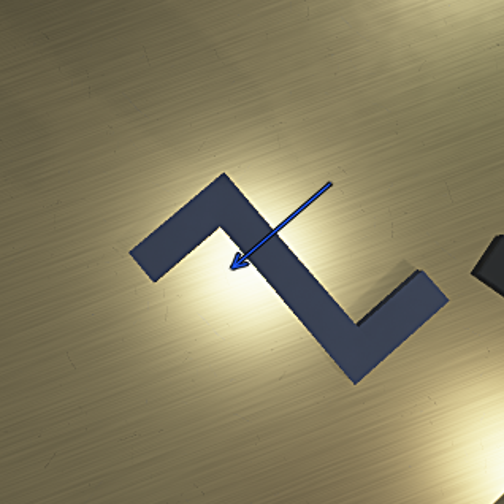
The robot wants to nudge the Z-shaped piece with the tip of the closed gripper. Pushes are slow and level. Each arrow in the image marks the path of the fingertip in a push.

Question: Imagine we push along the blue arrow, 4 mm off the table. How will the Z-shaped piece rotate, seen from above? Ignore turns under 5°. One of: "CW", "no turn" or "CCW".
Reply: CCW
